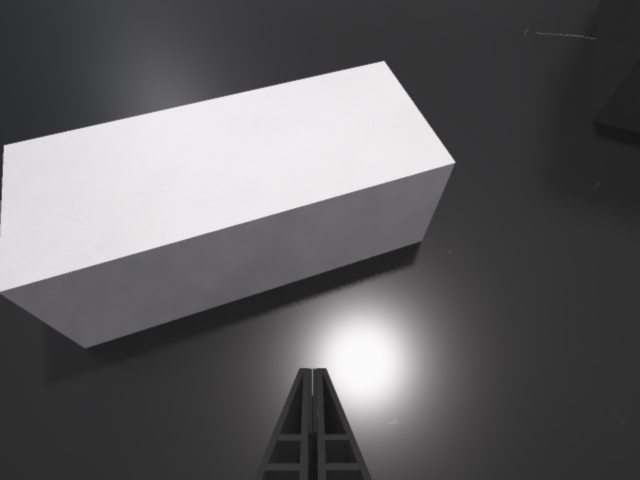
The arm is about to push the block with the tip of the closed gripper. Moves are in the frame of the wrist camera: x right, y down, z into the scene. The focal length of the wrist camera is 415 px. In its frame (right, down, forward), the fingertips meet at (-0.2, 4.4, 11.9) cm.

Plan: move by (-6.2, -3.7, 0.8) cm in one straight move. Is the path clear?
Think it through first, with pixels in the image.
Path of the gripper's tip: (312, 393) to (110, 261)
Height above the table: 0.8 cm to 1.9 cm
After 4.5 cm, a finger hits the block at (169, 285).
Answer: No
